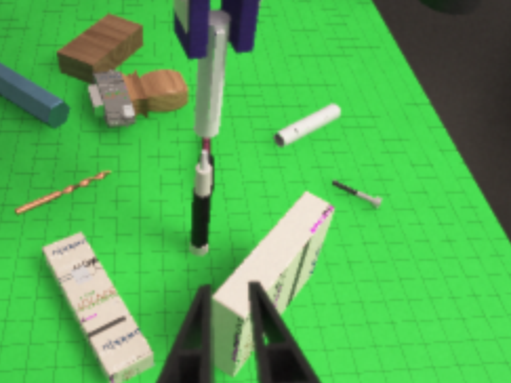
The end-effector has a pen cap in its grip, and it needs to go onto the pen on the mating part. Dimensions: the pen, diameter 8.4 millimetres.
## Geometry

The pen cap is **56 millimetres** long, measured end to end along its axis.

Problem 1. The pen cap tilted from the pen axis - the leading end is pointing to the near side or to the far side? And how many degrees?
Far side, 2°

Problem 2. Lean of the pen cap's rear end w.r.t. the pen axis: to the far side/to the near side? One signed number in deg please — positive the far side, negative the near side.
-2

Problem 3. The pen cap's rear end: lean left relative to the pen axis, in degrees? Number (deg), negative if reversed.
-1

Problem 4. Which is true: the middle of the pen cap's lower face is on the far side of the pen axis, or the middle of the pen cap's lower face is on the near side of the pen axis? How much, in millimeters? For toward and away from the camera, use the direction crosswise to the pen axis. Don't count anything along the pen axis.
Far side, 2 mm

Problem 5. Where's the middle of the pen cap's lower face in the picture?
(206, 129)

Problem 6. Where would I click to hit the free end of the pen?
(204, 151)

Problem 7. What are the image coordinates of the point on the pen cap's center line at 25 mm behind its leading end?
(209, 85)

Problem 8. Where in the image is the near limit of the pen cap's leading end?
(205, 138)

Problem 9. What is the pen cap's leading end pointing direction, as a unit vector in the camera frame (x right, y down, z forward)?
[-0.09, 0.62, 0.78]

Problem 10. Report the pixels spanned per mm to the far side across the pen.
1.4

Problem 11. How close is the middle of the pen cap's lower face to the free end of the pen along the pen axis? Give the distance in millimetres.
12 mm

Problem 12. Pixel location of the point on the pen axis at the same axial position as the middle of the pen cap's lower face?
(205, 132)

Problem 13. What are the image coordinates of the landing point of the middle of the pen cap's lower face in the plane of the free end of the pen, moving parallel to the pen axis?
(205, 149)
